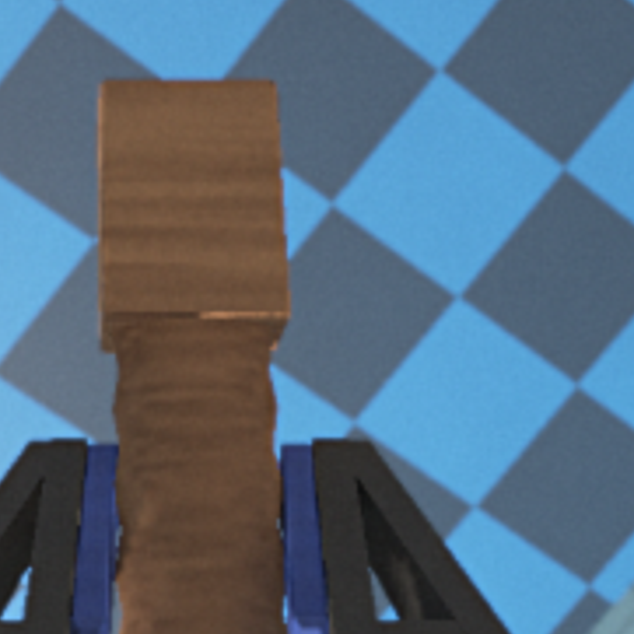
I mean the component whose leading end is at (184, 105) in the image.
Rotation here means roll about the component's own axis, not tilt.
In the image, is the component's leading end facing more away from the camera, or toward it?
away
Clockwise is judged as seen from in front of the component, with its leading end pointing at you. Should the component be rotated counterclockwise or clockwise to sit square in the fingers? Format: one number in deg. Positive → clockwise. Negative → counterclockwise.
4.8
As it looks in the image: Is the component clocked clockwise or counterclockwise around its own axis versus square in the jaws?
clockwise
